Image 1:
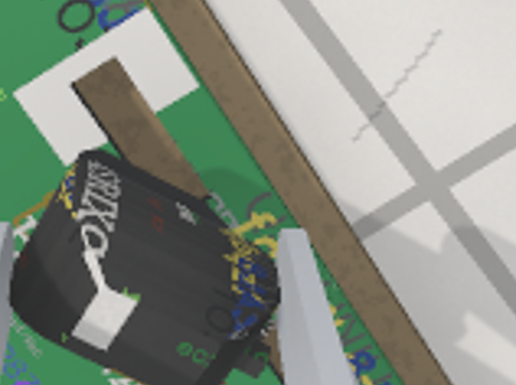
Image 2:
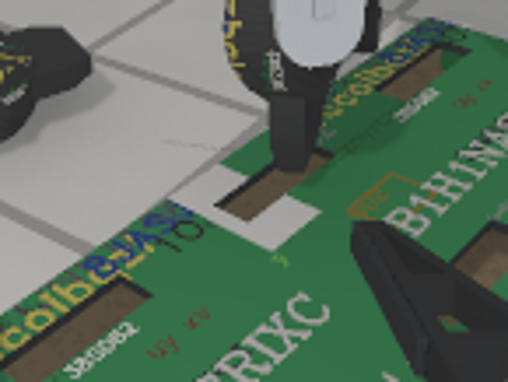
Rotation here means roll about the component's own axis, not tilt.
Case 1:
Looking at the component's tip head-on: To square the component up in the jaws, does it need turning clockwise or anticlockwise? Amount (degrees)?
clockwise, 28.3°
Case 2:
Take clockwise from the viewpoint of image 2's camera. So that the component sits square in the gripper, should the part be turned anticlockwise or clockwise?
anticlockwise
